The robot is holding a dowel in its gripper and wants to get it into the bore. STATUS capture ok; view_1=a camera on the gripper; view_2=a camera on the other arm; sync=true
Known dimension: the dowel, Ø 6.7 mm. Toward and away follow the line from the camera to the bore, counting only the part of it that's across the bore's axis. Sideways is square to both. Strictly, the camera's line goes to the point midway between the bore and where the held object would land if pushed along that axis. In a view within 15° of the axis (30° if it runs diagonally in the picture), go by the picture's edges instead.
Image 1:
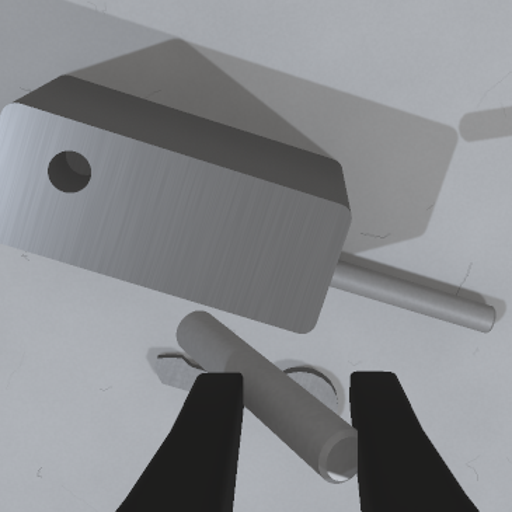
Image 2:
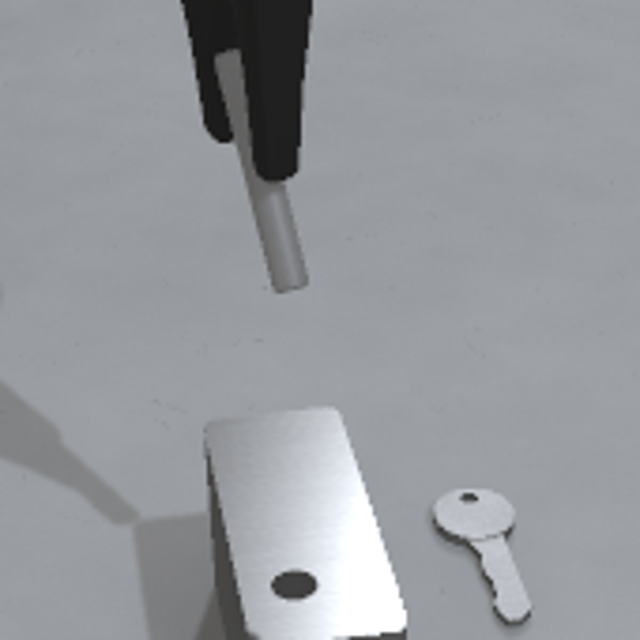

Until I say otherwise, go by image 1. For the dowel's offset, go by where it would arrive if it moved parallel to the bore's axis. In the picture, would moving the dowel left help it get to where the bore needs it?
Yes
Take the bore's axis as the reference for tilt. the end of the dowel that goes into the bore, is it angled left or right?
left
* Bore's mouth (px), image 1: [69, 171]
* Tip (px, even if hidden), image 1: [194, 330]
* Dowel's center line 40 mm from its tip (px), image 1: [326, 442]
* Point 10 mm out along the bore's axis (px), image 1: [57, 184]
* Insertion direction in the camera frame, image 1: [-0.03, -0.16, 0.99]
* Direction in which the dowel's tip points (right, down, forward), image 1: [-0.51, -0.15, 0.85]
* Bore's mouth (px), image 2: [294, 585]
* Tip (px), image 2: [292, 289]
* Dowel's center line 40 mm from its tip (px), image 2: [237, 75]
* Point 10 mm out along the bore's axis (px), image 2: [293, 541]
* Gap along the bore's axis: 42.6 mm
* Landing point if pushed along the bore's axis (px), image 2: [297, 479]
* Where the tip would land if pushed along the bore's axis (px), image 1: [216, 247]
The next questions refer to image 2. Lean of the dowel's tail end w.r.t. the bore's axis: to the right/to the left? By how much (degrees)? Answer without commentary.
Left, 12°
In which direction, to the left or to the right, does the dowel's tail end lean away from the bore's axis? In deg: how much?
Left, 12°
